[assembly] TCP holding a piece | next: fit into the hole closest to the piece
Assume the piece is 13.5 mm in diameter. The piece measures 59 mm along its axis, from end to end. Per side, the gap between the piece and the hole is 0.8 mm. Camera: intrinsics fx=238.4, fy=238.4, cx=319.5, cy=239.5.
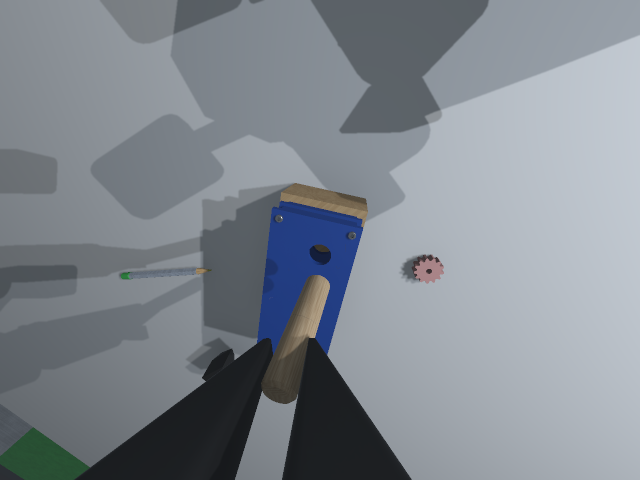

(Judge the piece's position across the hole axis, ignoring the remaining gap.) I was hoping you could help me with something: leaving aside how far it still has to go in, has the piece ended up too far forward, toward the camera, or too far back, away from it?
back
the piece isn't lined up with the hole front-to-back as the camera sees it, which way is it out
back, away from the camera
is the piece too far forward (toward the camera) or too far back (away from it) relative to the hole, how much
too far back, 2.2 mm
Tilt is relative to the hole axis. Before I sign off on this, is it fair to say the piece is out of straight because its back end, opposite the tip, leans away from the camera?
Yes
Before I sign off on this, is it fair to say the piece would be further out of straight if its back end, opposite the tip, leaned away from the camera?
Yes
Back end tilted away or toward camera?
away
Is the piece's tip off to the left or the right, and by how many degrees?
The right, 3°
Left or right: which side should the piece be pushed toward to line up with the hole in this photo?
left
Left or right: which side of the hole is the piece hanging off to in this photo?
right
